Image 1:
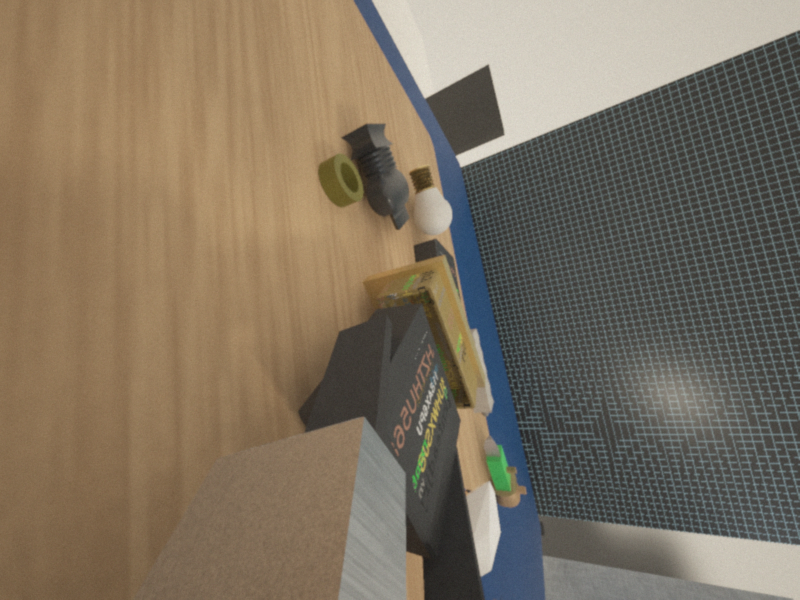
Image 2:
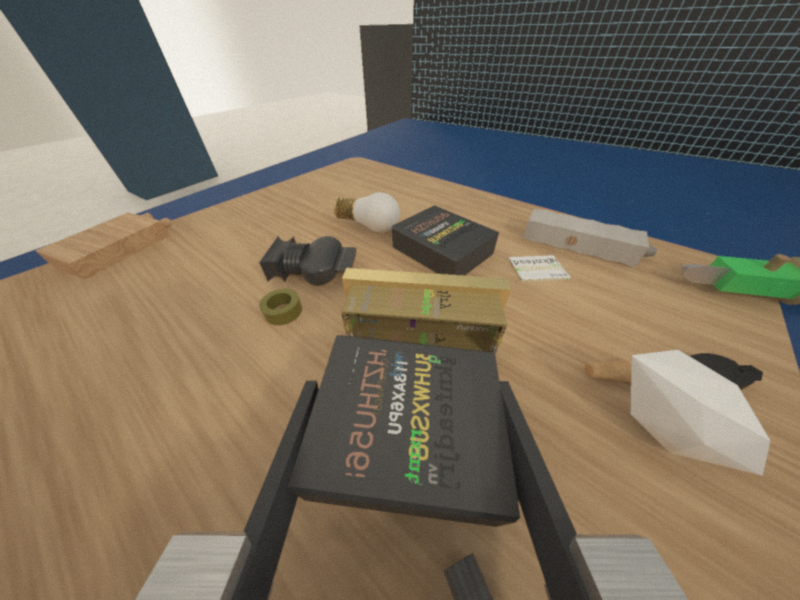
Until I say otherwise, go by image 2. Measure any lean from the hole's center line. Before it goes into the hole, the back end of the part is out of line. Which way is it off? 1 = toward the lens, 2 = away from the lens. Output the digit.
2
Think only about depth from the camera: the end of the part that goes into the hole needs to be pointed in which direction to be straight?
Away from the camera
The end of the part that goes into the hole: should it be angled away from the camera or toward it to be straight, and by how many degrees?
Away from the camera, 3°
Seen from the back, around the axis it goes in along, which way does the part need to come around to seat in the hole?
Counterclockwise
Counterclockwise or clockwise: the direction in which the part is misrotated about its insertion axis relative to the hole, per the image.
clockwise
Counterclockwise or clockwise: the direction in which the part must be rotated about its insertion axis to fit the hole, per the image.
counterclockwise
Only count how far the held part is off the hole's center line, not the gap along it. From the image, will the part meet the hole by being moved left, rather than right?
No
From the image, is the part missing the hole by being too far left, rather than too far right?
Yes
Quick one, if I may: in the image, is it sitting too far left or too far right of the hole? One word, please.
left
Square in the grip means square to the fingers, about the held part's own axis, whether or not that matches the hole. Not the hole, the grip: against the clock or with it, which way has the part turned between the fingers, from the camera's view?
with
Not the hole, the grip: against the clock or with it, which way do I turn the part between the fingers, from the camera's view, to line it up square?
against
